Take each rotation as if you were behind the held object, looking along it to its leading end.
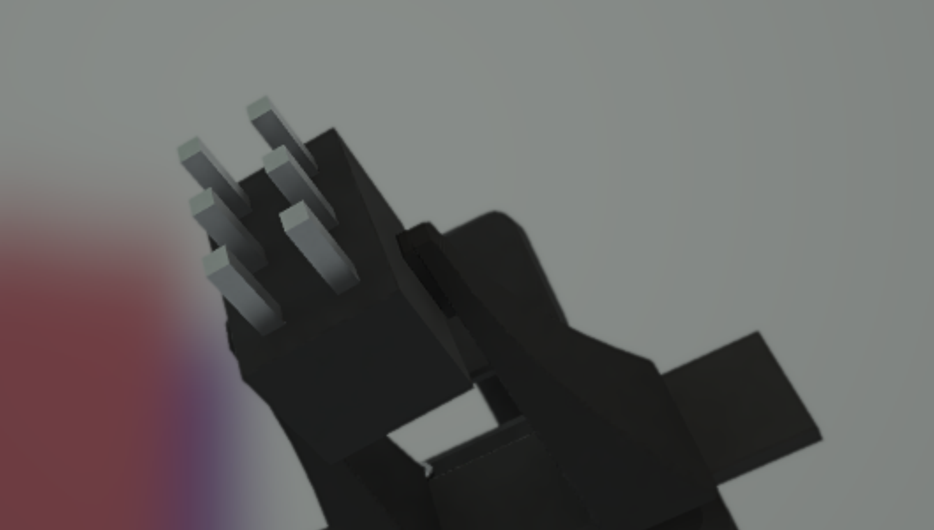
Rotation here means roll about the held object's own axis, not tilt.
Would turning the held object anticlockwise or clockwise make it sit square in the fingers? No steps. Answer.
anticlockwise
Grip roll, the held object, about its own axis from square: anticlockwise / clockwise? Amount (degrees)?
clockwise, 4°
